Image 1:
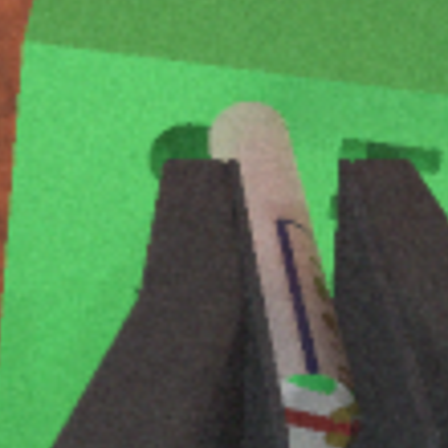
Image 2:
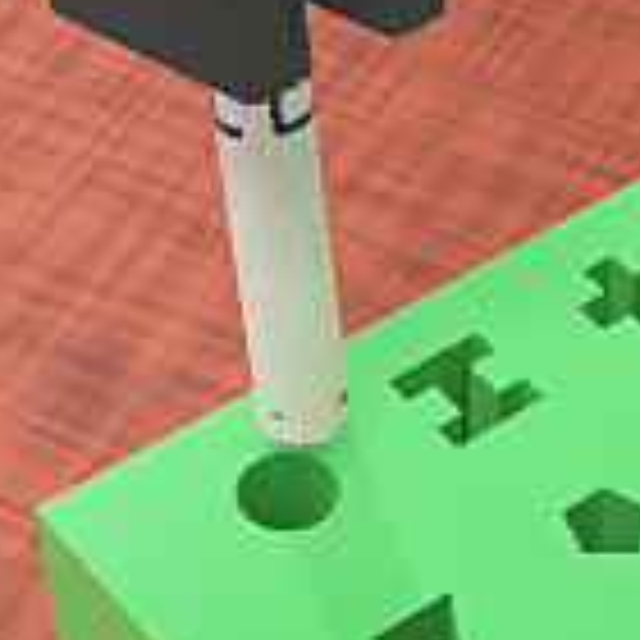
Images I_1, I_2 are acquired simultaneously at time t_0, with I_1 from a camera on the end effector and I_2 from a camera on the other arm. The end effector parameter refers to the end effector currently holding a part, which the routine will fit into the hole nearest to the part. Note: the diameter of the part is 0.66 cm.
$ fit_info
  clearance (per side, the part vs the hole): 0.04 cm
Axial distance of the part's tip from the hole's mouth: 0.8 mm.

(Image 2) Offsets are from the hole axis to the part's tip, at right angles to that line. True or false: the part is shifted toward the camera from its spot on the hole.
False
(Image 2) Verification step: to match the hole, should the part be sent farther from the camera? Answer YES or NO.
NO
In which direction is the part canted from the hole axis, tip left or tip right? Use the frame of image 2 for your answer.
Right
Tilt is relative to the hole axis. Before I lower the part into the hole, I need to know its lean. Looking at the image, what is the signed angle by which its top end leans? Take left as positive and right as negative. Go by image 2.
4°
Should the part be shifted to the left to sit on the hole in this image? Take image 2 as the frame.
Yes
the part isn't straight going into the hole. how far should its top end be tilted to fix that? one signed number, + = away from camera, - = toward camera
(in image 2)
-13°
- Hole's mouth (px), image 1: [191, 160]
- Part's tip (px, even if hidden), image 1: [248, 136]
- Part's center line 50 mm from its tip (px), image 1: [306, 422]
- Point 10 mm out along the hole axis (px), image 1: [184, 229]
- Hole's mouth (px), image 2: [287, 491]
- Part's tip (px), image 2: [305, 425]
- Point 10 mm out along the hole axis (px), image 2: [282, 397]
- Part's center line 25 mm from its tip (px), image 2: [264, 123]
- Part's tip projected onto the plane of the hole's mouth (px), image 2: [306, 433]
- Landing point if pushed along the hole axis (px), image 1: [248, 130]
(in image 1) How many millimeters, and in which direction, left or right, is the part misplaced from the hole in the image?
4.5 mm, right
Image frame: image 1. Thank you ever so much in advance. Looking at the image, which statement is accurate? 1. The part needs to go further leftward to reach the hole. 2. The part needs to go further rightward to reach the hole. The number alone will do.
1
